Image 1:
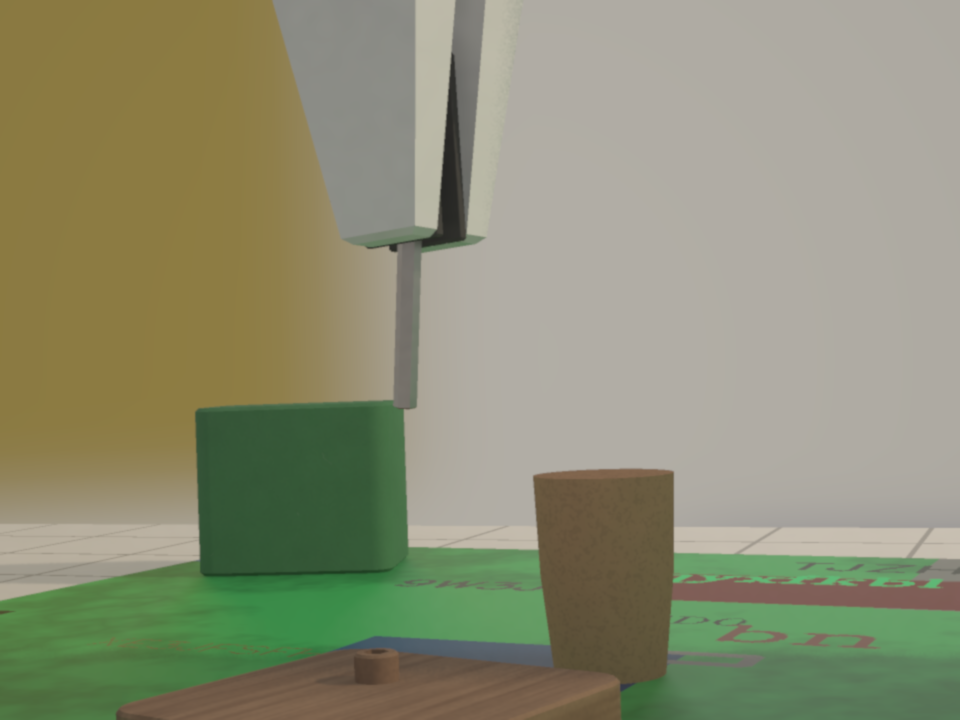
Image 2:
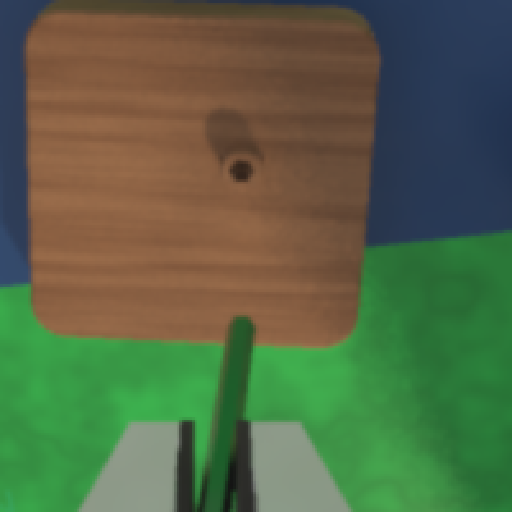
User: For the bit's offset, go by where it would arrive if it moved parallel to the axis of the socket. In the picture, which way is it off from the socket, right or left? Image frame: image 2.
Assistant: right
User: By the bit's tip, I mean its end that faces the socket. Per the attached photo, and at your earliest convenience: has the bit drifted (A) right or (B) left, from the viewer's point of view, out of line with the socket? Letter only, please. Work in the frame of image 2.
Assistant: A
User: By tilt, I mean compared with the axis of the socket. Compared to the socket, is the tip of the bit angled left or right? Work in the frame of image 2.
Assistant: Right.
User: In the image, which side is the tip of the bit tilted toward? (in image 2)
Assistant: Right
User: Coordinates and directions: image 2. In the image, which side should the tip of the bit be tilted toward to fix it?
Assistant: Left
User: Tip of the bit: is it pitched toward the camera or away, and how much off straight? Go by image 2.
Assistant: Toward, 8°
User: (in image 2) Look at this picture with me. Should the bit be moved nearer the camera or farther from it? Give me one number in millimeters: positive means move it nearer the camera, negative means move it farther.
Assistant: +6.3 mm
